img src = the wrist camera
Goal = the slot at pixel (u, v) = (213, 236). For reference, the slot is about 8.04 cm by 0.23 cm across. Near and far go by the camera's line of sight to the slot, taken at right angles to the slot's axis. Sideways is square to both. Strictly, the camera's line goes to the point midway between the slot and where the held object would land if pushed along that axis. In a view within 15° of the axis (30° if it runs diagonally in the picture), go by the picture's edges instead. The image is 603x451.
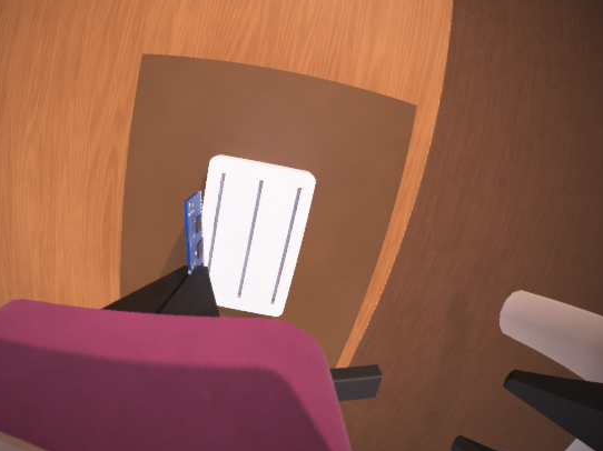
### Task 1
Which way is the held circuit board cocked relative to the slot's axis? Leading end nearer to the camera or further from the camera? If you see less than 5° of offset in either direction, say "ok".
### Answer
ok
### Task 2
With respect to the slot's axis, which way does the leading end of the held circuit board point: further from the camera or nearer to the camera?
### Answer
Further
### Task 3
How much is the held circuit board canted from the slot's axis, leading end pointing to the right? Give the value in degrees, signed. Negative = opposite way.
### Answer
-1
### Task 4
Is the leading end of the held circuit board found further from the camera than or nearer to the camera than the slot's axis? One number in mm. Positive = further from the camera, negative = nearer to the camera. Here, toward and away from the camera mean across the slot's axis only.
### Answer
+9
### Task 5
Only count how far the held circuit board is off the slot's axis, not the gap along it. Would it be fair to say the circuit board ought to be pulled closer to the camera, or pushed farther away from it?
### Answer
pulled
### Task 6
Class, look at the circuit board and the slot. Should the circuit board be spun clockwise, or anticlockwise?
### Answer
clockwise
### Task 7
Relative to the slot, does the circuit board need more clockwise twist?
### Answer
Yes.
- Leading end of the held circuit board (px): (203, 256)
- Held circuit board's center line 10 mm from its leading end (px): (200, 262)
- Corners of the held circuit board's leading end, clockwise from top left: (198, 193), (201, 193), (207, 312), (205, 312)
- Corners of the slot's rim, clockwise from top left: (221, 174), (225, 175), (207, 290), (203, 289)
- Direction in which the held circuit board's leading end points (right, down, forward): [0.05, -0.23, 0.97]
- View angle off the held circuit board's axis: 23°
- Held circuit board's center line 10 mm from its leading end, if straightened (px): (199, 263)
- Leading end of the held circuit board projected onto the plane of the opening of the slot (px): (207, 248)
